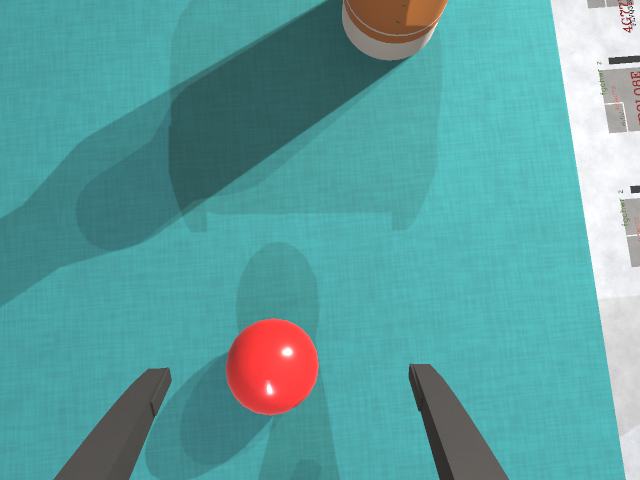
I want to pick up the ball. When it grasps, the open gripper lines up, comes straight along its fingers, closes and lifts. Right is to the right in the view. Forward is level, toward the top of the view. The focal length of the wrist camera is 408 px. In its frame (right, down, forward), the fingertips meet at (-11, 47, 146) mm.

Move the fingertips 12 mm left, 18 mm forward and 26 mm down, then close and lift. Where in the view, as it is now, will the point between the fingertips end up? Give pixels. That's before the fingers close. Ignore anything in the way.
(266, 315)

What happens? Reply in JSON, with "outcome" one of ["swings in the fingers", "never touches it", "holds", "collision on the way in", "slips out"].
{"outcome": "slips out"}

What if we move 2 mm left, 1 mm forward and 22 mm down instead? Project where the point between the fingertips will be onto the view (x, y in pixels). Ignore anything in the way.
(288, 358)
